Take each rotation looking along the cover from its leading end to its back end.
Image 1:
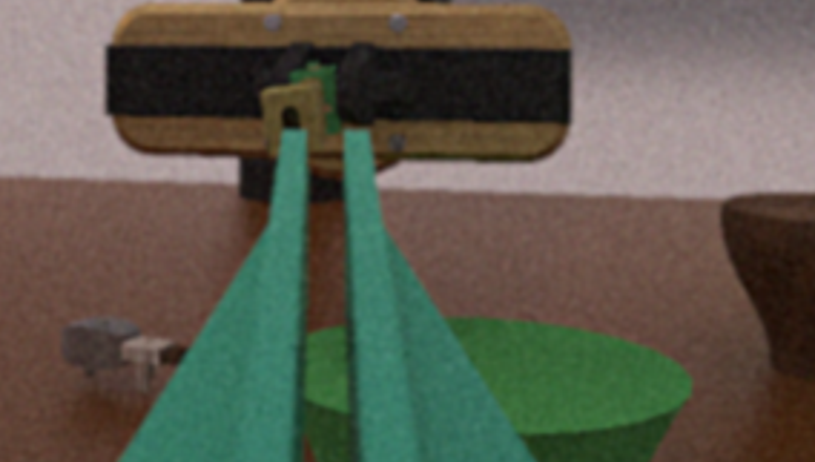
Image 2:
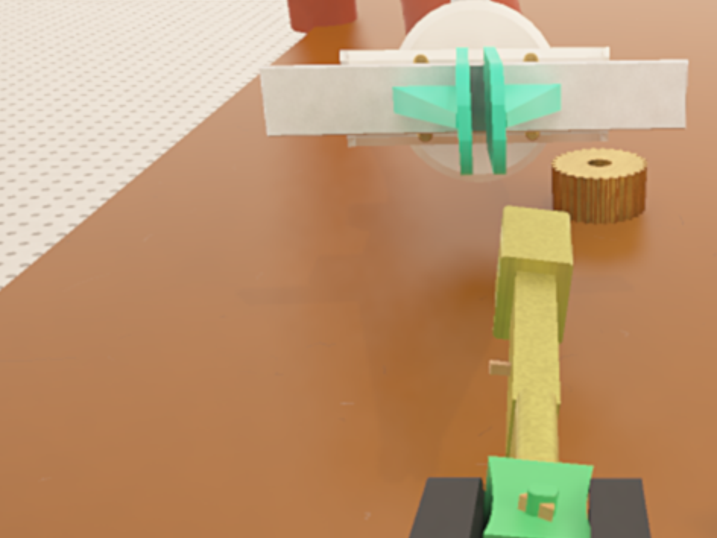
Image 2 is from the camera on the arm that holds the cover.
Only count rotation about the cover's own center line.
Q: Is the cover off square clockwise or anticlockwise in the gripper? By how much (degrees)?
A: anticlockwise, 7.5°

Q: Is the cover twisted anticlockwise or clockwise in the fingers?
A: anticlockwise
